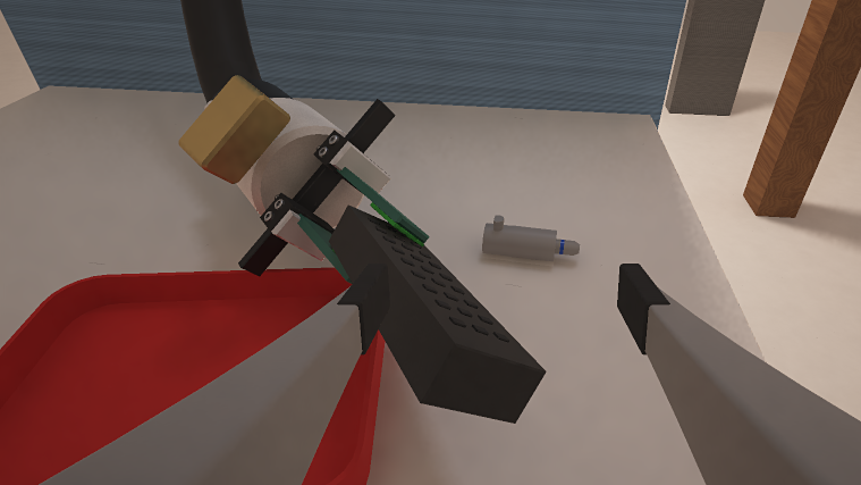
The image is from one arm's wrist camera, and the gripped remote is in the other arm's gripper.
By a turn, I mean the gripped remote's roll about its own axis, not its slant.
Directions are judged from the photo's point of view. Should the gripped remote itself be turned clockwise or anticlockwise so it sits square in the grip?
clockwise
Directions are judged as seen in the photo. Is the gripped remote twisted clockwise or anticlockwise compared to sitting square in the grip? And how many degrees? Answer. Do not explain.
anticlockwise, 13°
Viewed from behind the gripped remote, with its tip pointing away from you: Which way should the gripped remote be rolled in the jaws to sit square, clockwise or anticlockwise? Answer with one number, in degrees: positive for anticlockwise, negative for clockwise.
+13
